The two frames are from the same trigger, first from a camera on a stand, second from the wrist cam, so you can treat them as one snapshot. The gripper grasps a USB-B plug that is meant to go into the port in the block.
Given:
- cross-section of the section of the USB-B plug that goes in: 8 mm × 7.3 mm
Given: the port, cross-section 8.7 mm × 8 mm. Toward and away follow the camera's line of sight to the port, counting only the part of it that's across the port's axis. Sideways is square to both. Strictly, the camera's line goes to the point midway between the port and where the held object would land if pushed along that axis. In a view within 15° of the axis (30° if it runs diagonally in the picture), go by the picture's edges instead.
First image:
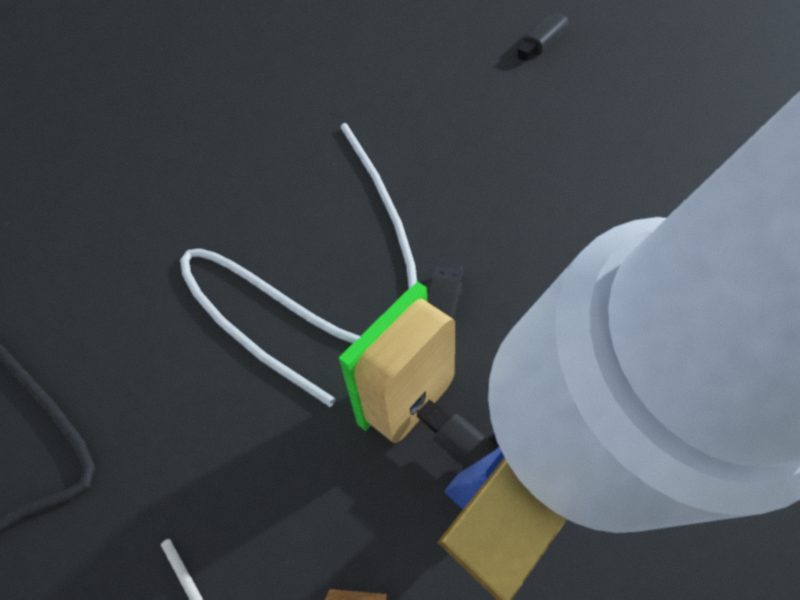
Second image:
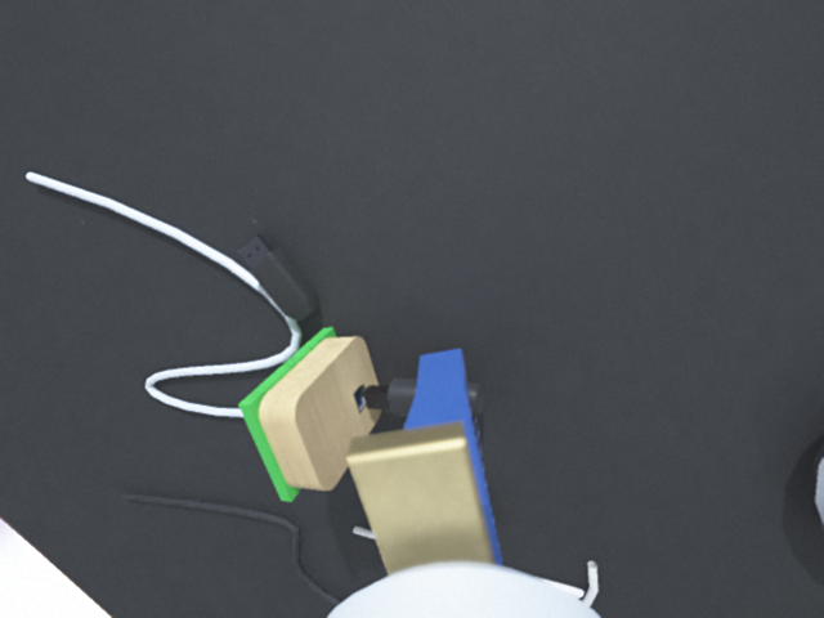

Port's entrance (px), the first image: (418, 404)
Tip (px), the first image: (422, 409)
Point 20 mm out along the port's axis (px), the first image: (457, 433)
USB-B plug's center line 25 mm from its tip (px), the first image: (470, 449)
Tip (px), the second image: (368, 395)
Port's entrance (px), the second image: (361, 397)
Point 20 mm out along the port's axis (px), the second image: (404, 398)
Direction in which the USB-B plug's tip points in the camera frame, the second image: [-0.93, 0.04, 0.36]
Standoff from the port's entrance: 2 mm
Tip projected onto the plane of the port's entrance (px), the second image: (362, 395)
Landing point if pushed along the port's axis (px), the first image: (418, 405)
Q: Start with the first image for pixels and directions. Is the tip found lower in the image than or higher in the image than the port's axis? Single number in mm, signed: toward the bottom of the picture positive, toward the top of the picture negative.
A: 1
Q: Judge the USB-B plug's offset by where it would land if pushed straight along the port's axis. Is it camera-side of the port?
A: No.
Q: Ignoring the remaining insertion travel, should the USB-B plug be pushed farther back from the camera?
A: No.
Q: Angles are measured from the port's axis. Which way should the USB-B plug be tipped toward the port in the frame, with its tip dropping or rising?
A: dropping
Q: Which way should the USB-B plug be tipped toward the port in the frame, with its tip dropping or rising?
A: dropping
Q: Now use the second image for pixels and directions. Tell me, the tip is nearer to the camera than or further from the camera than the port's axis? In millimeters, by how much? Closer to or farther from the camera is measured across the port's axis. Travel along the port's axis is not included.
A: Further, 1 mm
